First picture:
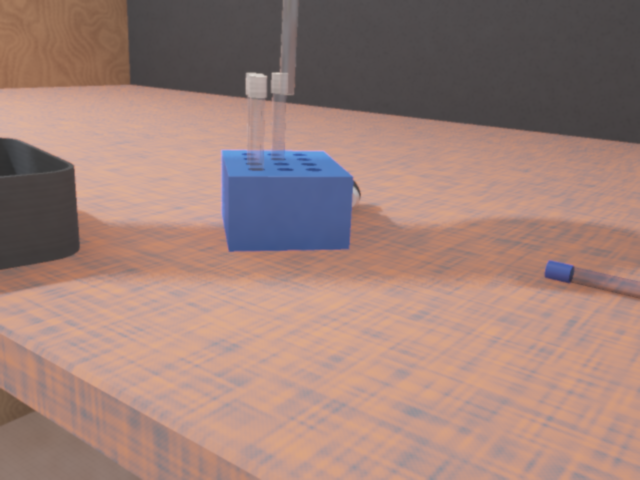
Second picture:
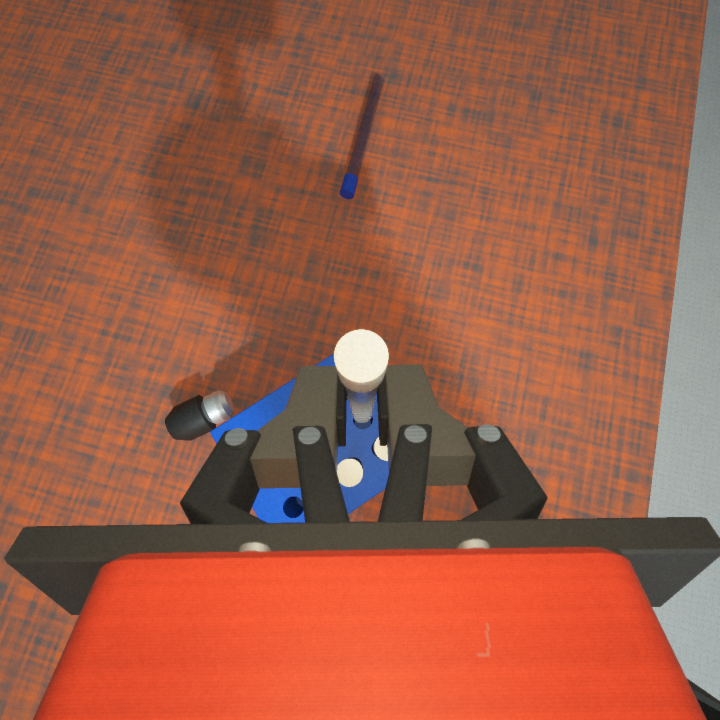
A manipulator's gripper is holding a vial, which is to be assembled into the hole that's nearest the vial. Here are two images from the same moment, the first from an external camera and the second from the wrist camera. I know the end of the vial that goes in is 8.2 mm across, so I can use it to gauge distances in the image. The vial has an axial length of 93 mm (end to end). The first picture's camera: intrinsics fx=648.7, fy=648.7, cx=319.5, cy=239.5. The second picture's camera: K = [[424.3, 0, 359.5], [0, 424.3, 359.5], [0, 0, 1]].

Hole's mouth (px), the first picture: (285, 169)
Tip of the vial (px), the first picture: (286, 94)
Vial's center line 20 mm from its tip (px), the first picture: (288, 57)
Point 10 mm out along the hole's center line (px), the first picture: (285, 152)
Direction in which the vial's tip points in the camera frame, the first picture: [-0.06, 0.95, 0.30]
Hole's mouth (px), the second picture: (362, 419)
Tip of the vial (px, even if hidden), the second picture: (362, 413)
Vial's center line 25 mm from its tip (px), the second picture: (361, 404)
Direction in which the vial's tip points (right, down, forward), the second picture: [0.01, 0.23, 0.97]
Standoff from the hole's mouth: 42 mm
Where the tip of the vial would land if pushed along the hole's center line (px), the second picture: (362, 420)
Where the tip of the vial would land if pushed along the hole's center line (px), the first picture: (284, 169)
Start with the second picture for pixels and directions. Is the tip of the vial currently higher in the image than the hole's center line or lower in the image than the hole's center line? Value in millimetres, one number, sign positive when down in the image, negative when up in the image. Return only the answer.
1
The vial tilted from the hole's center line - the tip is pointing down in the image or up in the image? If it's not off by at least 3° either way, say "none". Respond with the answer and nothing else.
none
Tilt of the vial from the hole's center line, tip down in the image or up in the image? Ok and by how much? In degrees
1° down
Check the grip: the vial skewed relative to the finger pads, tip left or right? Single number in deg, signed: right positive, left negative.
0
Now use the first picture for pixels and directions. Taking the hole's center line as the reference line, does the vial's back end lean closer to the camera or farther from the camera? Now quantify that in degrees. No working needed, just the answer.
1° closer
